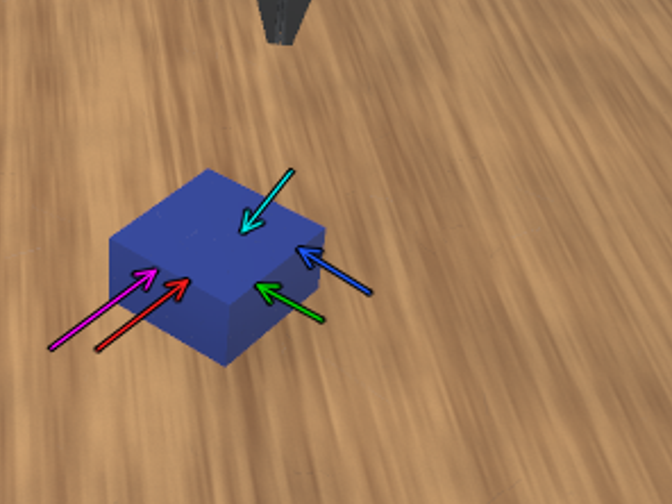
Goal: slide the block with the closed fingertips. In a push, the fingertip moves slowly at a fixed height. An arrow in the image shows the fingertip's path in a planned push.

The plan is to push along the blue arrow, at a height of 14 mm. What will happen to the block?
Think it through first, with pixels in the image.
The push goes from [369, 292] to [300, 249].
In the image, it goes mostly left.
The center of mass is at [216, 263].
The push's line passes above the center of mass.
Pushing left, above the center of mass, turns it counterclockwise.
Answer: It slides, and turns counterclockwise by about 20° (seen from above).
